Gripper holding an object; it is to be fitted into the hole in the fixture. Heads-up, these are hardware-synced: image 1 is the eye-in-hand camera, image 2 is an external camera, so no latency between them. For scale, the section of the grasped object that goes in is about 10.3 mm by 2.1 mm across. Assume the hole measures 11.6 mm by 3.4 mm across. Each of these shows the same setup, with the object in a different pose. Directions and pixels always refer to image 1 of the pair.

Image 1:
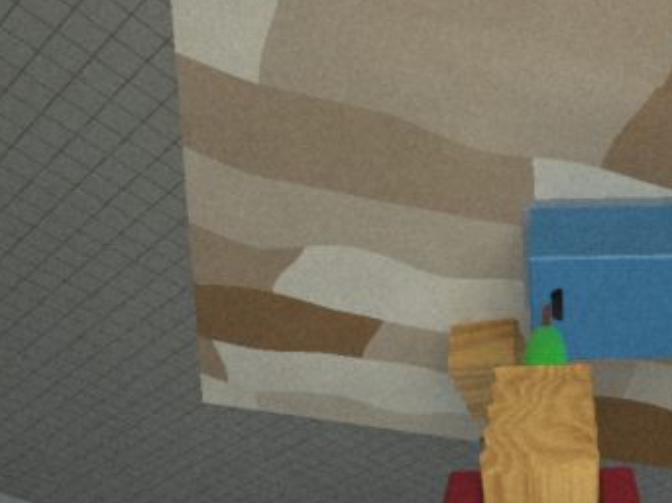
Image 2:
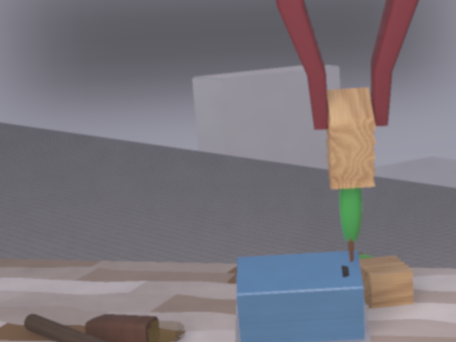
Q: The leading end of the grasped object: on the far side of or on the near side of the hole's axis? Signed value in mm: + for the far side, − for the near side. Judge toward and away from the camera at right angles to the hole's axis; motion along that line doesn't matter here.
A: -1.4
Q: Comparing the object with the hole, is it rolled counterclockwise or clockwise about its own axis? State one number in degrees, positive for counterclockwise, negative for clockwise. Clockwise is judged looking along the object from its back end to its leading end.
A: 1
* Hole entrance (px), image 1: [556, 305]
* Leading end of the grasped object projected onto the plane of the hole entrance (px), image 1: [546, 300]
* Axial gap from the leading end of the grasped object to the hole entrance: 9.6 mm

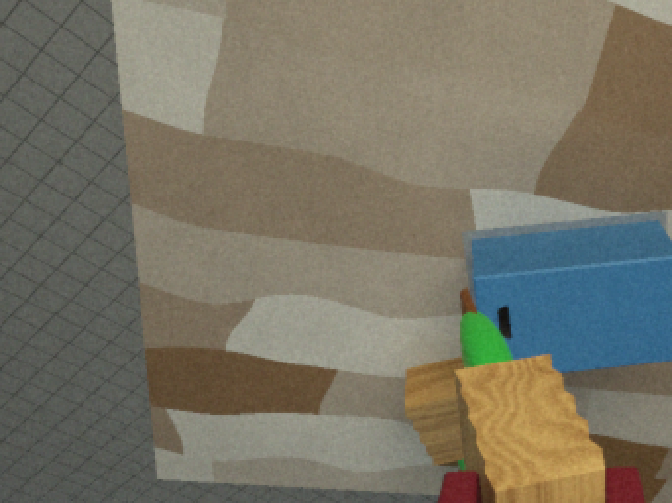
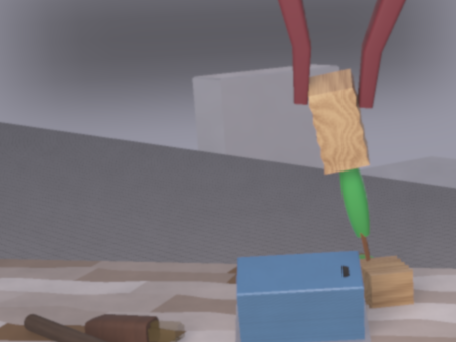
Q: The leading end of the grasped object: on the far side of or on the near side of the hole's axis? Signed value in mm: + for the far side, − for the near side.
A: -15.5
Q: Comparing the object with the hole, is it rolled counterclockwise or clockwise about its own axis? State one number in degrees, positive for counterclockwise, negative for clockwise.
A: -2
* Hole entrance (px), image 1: [504, 322]
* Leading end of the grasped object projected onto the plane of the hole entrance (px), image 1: [464, 277]
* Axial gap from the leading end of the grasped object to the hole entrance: 17.6 mm

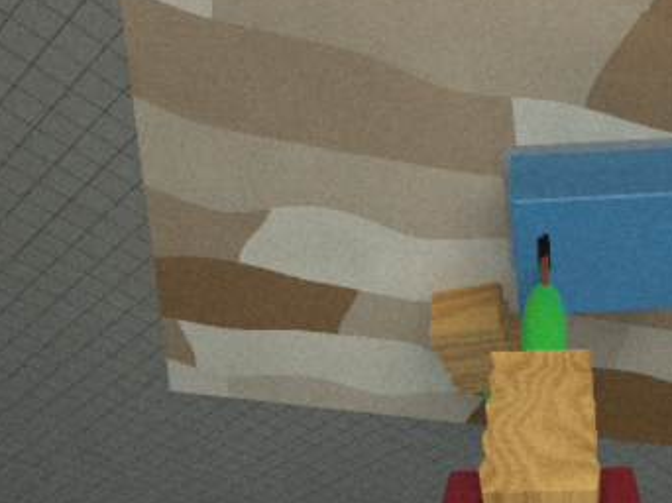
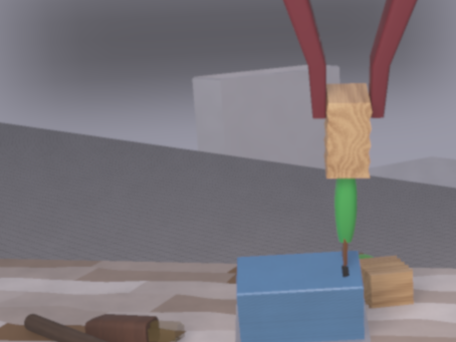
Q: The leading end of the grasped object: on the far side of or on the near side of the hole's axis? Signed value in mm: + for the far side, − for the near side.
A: 3.4
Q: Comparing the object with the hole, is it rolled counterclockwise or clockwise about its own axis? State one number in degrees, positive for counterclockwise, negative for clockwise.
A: 0
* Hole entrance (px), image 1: [543, 253]
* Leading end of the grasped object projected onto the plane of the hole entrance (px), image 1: [544, 264]
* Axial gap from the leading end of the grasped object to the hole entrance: 3.6 mm
